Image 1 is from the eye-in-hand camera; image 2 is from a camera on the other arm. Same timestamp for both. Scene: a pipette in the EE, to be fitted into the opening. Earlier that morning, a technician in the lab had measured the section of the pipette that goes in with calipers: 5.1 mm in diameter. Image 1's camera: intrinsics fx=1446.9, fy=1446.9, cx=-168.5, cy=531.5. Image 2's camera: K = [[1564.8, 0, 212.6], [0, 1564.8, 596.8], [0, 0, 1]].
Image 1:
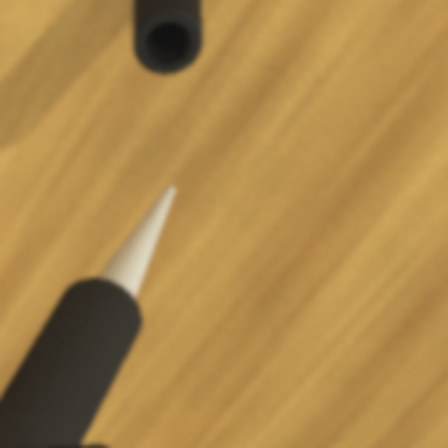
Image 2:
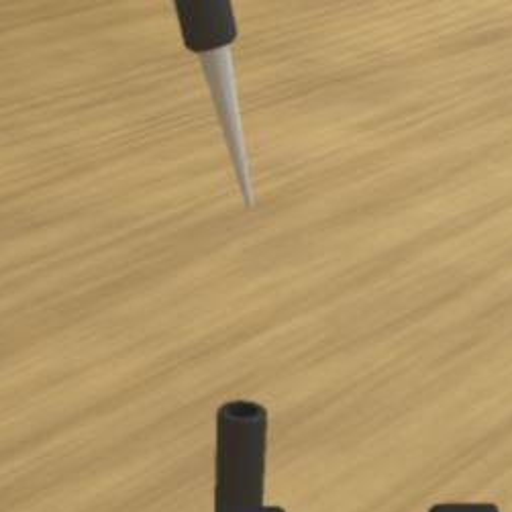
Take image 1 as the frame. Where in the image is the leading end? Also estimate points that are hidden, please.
(170, 189)
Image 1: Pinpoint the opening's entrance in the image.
(167, 43)
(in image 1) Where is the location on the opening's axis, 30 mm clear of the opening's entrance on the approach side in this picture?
(170, 162)
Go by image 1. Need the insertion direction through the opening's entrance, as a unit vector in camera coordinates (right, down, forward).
[0.16, -0.69, 0.71]
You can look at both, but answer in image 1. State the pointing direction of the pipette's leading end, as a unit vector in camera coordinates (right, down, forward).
[0.42, -0.62, 0.66]
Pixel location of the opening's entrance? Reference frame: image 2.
(242, 410)
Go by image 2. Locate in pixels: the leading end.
(249, 207)
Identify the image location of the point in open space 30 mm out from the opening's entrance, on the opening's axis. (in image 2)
(248, 243)
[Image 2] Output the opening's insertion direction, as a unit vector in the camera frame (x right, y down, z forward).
[-0.02, 0.84, 0.54]
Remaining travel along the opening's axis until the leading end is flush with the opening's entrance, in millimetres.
36.0 mm
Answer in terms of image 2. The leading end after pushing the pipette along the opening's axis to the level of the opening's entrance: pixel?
(242, 410)
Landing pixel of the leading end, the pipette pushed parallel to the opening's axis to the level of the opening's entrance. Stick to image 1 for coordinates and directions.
(167, 43)
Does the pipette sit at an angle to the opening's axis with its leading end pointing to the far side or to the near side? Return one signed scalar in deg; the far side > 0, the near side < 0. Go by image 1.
4
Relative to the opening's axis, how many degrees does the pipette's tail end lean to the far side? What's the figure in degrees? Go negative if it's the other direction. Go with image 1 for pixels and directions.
-4
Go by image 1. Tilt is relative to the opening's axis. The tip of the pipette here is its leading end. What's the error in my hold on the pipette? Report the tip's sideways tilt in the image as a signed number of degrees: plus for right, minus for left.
15°
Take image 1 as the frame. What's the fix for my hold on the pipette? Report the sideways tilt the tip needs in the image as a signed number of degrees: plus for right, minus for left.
-15°
